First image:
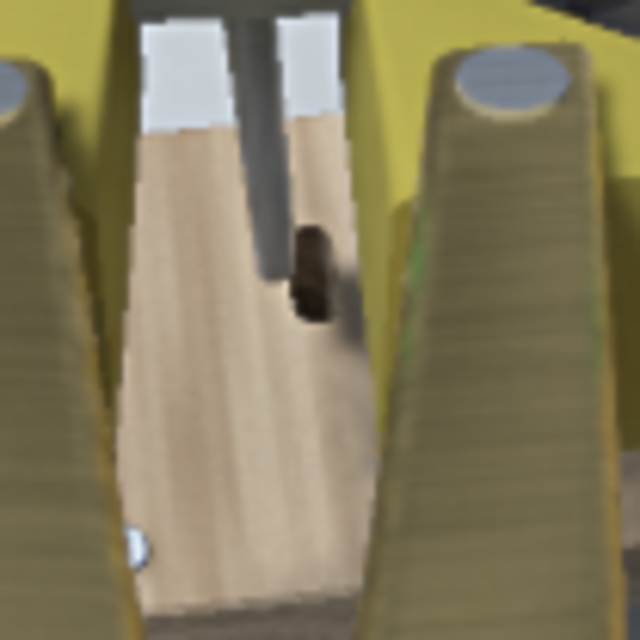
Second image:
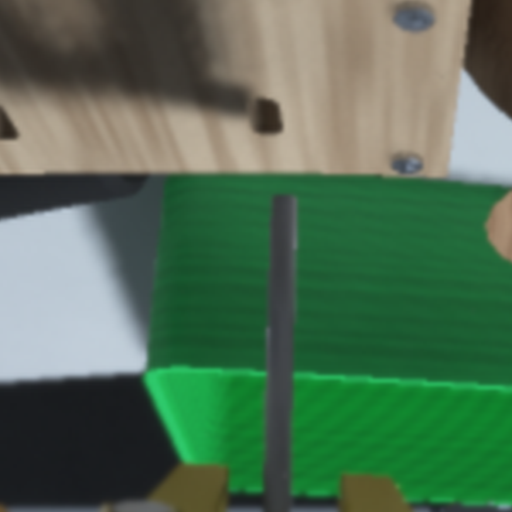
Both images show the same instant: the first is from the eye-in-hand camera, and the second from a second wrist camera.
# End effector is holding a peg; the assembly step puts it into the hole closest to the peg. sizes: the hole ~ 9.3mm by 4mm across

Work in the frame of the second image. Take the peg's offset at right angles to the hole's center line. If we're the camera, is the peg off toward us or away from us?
toward us

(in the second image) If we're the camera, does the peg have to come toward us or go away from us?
away from us

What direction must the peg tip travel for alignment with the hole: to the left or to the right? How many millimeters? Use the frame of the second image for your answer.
3 mm left

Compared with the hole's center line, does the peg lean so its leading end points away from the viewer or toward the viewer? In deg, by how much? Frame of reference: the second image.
0°

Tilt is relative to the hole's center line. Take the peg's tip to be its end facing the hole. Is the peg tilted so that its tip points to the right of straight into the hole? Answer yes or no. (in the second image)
no

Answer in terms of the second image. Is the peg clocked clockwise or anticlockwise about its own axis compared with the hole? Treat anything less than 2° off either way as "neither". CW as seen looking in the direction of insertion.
clockwise
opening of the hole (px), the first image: (312, 274)
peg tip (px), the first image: (274, 236)
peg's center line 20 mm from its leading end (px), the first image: (262, 122)
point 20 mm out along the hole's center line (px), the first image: (317, 175)
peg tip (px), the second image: (283, 209)
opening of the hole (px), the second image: (264, 117)
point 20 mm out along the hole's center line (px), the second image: (252, 272)
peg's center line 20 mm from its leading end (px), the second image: (279, 379)
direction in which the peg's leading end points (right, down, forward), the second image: [0.01, -0.98, 0.18]
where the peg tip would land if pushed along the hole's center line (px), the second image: (291, 111)
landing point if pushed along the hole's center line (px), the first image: (274, 294)
